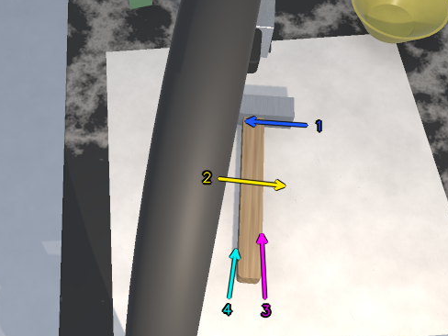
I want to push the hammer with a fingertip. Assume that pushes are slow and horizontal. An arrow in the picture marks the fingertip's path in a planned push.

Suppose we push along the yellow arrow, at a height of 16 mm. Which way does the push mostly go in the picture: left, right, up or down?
right

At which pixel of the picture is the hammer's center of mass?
(256, 119)

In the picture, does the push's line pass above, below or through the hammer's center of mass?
Below it

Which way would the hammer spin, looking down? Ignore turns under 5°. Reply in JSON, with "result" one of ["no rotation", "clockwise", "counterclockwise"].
{"result": "counterclockwise"}
